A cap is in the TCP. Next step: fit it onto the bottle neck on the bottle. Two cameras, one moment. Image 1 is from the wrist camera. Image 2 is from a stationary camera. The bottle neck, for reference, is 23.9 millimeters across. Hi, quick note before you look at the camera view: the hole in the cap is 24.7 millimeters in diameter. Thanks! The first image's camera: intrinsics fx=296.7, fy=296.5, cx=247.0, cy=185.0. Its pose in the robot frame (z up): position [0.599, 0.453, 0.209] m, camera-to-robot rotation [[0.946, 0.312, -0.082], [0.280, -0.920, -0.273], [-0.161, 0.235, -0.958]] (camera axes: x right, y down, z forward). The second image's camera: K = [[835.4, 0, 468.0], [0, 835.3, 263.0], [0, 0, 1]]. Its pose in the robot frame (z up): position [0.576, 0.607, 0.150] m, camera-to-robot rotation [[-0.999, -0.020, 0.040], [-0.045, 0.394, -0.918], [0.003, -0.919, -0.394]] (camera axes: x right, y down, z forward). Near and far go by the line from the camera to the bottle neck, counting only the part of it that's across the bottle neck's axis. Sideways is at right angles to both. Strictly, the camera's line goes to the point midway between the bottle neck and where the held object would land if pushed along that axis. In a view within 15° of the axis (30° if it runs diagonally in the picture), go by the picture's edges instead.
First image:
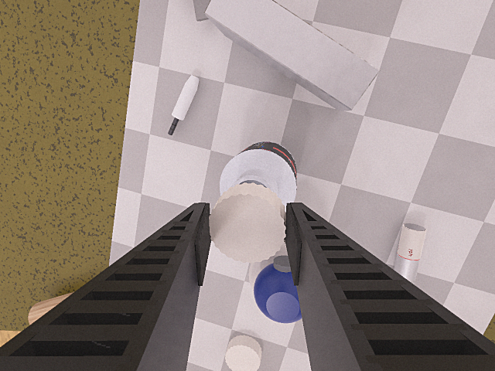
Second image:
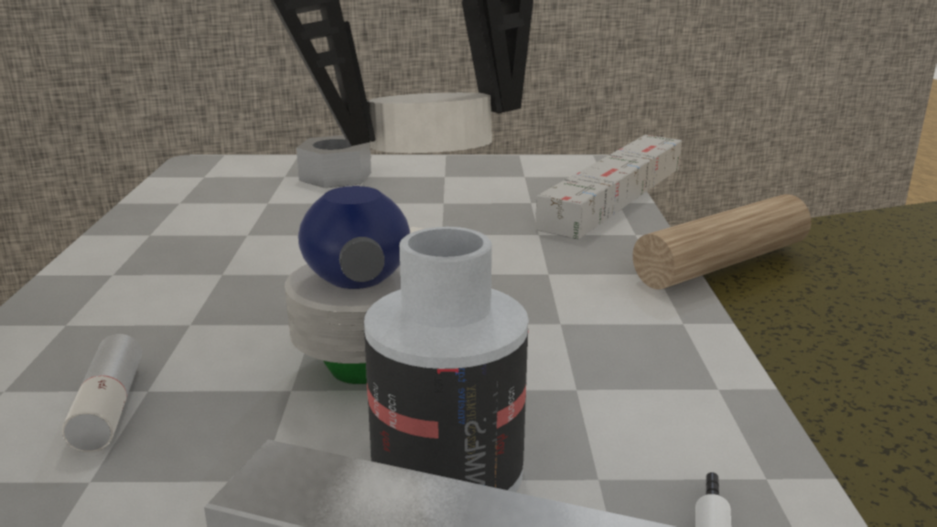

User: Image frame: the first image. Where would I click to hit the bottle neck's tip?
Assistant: [251, 199]
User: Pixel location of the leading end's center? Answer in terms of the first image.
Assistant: [250, 216]
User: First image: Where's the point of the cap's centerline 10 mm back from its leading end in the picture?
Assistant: [246, 228]
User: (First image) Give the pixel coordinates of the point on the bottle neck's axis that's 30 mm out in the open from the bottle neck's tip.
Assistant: [240, 220]
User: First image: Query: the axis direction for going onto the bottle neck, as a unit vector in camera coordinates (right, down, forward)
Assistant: [0.16, -0.24, 0.96]
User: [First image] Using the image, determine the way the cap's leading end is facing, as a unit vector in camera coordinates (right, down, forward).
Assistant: [0.15, -0.37, 0.92]
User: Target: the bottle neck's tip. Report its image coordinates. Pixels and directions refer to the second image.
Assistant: [445, 242]
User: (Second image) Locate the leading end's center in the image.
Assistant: [431, 144]
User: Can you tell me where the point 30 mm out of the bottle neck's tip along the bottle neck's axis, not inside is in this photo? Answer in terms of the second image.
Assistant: [444, 128]
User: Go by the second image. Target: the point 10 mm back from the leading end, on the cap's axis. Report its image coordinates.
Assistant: [429, 102]
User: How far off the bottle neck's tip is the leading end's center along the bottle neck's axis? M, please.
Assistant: 0.0264 m
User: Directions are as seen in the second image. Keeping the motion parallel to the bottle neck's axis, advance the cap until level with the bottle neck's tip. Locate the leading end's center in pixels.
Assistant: [432, 244]
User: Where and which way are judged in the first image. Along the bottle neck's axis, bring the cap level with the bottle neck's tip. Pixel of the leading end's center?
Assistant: [258, 198]
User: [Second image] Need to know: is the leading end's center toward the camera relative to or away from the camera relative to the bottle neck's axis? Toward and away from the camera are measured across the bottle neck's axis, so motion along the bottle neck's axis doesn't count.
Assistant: toward
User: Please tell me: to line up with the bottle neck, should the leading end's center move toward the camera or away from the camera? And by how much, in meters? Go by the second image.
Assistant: away, 0.0012 m
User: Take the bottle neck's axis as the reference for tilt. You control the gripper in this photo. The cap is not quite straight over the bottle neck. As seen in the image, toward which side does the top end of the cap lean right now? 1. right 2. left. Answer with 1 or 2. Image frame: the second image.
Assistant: 2
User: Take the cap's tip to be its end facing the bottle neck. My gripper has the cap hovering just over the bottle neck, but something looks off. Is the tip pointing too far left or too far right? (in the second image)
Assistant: Too far right.
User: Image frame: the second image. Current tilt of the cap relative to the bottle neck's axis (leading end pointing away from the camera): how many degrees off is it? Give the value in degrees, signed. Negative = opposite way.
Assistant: -7.7
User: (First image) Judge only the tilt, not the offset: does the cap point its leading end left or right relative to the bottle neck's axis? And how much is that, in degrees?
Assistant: left, 3.9°
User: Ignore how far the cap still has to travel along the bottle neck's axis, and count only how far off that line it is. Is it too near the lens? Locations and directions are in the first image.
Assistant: Yes
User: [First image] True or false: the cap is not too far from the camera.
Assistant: True
